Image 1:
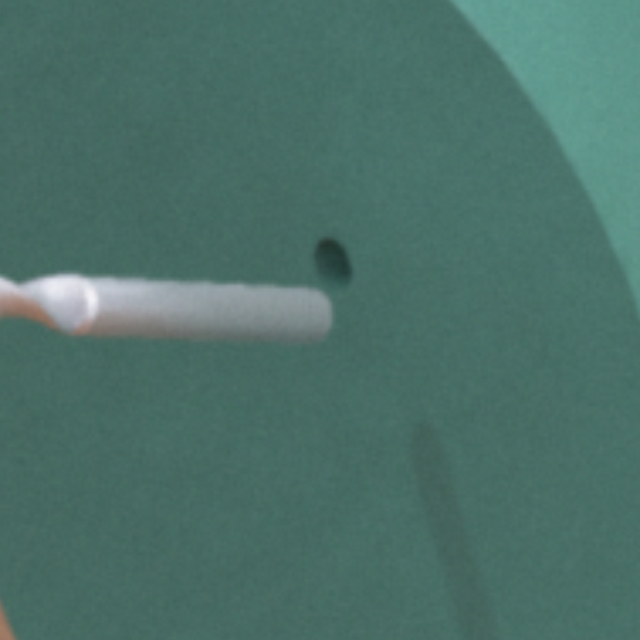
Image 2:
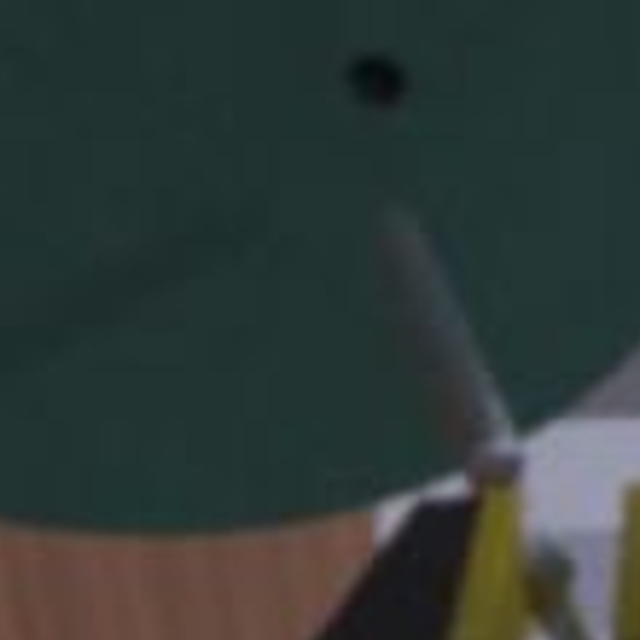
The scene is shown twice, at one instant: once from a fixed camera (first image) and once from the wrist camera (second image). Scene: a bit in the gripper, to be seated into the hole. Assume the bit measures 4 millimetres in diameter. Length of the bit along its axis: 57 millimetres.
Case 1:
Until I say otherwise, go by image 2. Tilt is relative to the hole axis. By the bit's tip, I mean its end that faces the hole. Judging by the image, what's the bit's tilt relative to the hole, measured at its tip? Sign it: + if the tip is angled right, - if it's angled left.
-19.9°
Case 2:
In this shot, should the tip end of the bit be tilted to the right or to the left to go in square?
It should be tilted to the right.
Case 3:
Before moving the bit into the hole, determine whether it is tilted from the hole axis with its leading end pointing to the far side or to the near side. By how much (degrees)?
near side, 0.3 deg
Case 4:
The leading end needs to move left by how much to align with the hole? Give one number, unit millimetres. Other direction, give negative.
2.3
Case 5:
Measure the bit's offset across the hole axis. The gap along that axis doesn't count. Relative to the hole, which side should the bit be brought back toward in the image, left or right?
Left
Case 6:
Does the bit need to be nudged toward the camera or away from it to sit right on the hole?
Toward it
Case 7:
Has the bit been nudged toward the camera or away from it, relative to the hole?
Away from it
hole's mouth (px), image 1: (332, 265)
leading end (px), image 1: (314, 316)
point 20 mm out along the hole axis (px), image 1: (123, 333)
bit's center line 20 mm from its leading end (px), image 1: (128, 308)
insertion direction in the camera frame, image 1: [0.80, -0.26, 0.54]
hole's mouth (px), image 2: (375, 80)
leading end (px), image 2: (385, 227)
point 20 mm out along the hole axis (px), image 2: (347, 243)
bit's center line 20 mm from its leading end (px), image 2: (469, 411)
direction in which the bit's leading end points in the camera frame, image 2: [-0.40, -0.58, 0.71]
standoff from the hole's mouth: 7.8 mm
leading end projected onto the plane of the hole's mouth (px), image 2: (395, 165)
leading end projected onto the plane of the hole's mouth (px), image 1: (394, 289)
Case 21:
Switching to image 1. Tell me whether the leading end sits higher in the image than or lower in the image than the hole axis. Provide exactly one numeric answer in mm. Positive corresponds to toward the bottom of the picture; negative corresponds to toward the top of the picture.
3.2
